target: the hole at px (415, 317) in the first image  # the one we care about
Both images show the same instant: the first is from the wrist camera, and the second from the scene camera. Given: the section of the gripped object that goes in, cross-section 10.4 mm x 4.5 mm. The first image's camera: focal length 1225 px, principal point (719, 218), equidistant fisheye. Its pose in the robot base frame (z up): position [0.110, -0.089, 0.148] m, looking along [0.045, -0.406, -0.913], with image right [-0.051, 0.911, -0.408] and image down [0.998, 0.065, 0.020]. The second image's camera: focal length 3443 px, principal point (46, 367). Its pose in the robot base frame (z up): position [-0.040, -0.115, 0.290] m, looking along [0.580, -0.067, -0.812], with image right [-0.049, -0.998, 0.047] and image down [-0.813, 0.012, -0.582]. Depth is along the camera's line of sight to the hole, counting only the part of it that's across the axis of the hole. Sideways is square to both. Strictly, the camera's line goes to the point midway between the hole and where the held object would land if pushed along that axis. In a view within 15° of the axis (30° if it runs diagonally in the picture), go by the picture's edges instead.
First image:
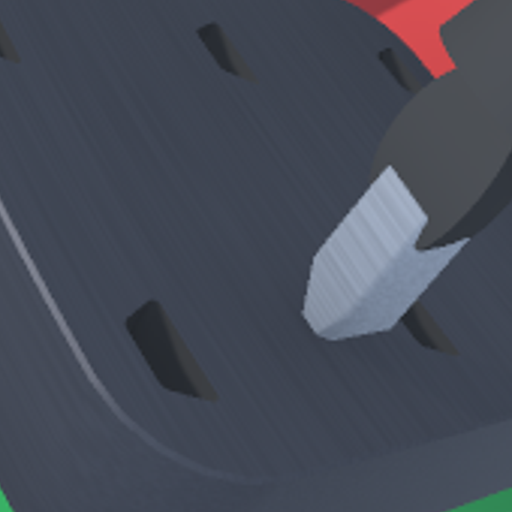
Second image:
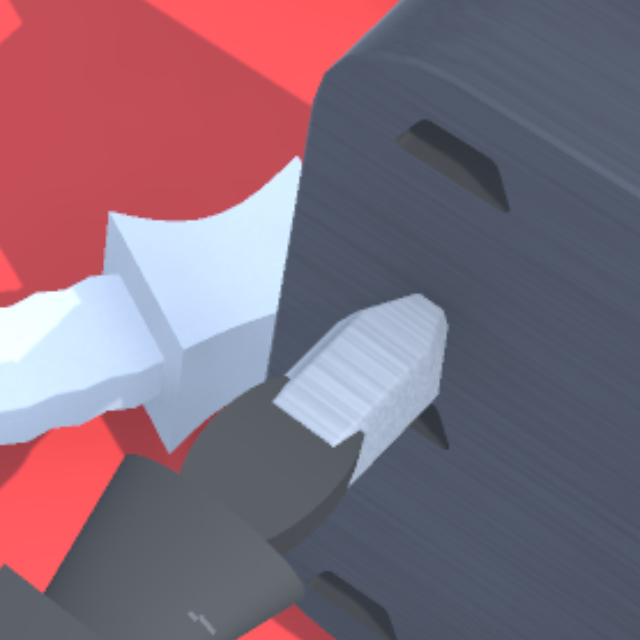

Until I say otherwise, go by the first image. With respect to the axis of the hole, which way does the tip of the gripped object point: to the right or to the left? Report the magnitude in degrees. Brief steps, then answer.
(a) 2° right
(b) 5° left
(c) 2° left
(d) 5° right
Tip at (315, 323)
20 mm back along its center line: (444, 169)
If it were straight, that would be at (436, 165)
The difference has a component of 7.8 px to the right
At about 11.83 px/mm, that's 7.8 / 11.83 = 0.7 mm
Its back end leans asin(0.7 / 20) = 2° that way, so its tip points to the left
So: c
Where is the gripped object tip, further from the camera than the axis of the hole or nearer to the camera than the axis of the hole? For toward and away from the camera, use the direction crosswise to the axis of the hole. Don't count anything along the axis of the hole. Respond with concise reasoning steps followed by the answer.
The first image: tip at (315, 323), hole at (415, 317)
The second image: tip at (429, 307), hole at (400, 401)
Let g be the gap along the axis, d the offset away from the first image's camera, and s the offset to the right in the first image
s ≈ -7.2 mm
In the first image it looks -6.3 mm out along the axis: 0.86 g + 0.51 d + 0.02 s = -6.3
In the second image it looks -3.6 mm across the axis (right is positive): 0.7 d - 0.72 s = -3.6
Solving: g = 0.3 mm, d = -12.5 mm
So: Nearer
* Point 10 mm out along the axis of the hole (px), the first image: (471, 248)
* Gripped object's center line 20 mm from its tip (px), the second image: (277, 460)
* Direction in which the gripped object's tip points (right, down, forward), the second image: [0.65, -0.62, 0.44]
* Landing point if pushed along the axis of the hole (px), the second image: (430, 306)
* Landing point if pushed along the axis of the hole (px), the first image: (314, 325)
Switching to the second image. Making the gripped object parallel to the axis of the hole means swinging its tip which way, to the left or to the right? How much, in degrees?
1° left
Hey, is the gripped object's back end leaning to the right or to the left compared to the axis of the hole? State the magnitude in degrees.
1° left
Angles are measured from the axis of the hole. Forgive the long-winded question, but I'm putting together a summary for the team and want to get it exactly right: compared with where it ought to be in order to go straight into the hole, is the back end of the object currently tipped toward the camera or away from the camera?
Away
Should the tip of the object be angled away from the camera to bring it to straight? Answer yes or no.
yes
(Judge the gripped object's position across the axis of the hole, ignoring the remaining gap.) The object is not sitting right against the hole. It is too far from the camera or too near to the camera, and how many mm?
Too near to the camera, by 13.9 mm.
